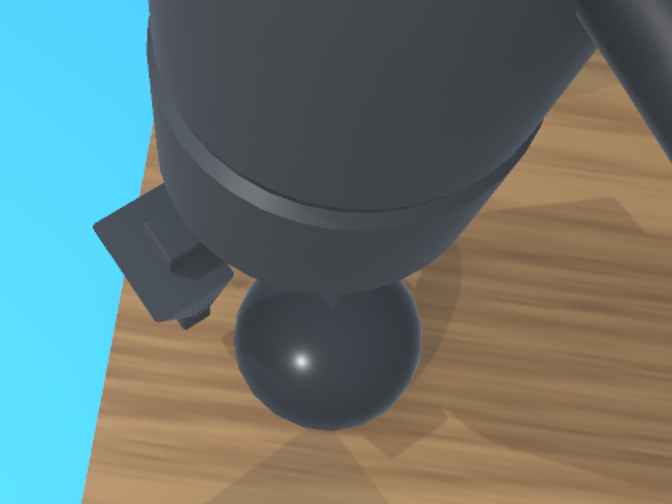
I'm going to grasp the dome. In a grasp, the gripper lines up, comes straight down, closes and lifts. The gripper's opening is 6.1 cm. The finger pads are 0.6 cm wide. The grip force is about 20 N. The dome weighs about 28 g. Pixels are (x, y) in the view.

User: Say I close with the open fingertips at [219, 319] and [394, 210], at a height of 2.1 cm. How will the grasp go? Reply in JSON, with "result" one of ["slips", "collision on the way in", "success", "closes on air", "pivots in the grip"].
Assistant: {"result": "slips"}
